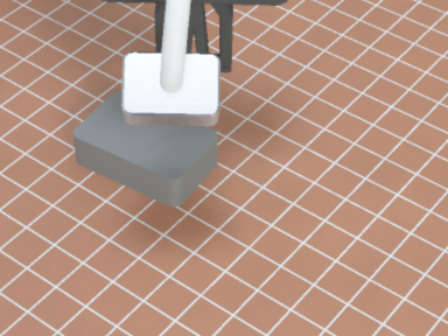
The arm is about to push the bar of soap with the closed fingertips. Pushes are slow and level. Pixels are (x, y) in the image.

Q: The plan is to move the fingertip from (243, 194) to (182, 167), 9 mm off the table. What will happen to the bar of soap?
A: It slides along with almost no turn.
